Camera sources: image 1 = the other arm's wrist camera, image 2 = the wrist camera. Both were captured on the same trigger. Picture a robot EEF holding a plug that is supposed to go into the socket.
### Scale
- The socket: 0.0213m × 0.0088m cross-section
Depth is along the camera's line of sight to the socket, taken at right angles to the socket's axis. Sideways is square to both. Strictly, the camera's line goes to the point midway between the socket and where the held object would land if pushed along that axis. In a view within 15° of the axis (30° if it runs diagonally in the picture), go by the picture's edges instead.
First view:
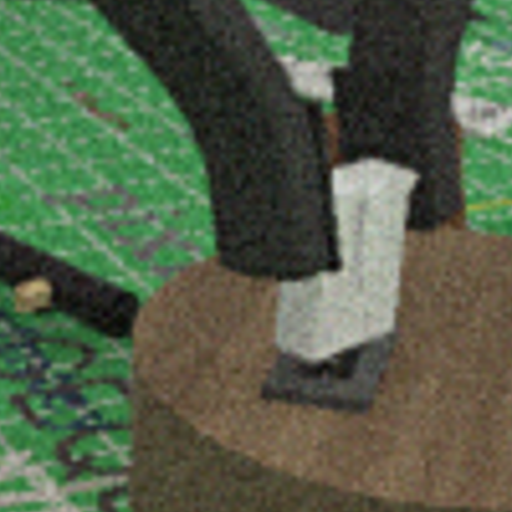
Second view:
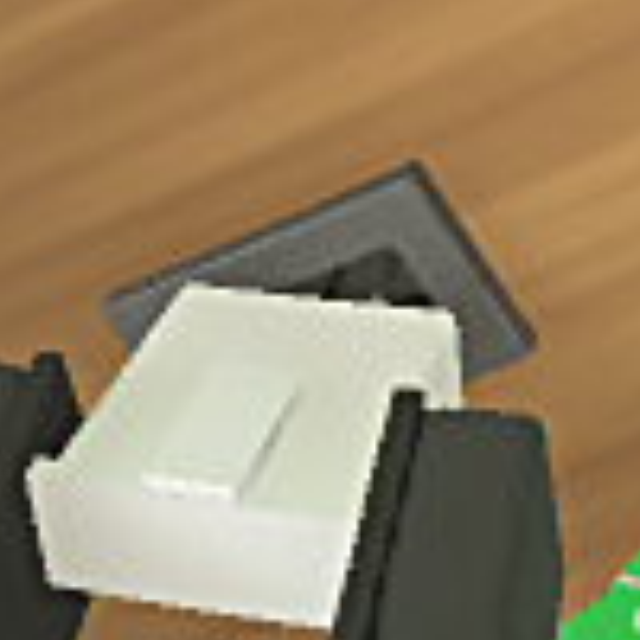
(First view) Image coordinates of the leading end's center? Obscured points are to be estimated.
(334, 338)

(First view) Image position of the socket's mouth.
(333, 351)

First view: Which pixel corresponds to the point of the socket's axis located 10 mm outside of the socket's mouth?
(337, 295)

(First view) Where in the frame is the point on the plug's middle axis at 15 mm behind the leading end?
(343, 251)

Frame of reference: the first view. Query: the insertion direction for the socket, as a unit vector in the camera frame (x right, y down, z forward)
[0.01, 0.91, 0.41]

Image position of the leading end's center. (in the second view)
(321, 345)

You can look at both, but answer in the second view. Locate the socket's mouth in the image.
(308, 337)

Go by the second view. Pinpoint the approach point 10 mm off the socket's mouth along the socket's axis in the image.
(274, 407)

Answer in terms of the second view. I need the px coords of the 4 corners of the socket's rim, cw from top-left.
(166, 336), (392, 242), (455, 335), (230, 425)

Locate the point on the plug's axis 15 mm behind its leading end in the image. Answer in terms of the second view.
(258, 454)

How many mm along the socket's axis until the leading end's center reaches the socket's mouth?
3.4 mm

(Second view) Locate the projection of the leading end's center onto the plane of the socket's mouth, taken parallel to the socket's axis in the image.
(332, 322)

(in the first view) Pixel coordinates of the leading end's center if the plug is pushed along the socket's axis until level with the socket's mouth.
(333, 357)

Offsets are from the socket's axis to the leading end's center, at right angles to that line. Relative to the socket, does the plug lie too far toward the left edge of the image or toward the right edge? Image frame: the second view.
It lies too far toward the right edge.

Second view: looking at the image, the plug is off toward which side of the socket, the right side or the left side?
the right side

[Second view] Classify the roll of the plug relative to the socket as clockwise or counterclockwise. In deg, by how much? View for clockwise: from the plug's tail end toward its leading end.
28.2° clockwise

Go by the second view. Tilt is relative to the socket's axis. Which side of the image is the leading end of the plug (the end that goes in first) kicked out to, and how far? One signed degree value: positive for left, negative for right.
-2.6°

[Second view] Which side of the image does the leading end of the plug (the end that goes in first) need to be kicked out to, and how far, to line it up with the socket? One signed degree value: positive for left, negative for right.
2.6°

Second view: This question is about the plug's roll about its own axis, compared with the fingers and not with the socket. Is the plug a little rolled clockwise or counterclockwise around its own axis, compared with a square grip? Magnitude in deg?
0.0°

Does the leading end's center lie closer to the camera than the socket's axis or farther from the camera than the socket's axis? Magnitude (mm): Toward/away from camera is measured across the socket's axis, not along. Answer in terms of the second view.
2.3 mm closer

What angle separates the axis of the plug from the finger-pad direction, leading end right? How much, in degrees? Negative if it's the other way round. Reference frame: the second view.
+2.9
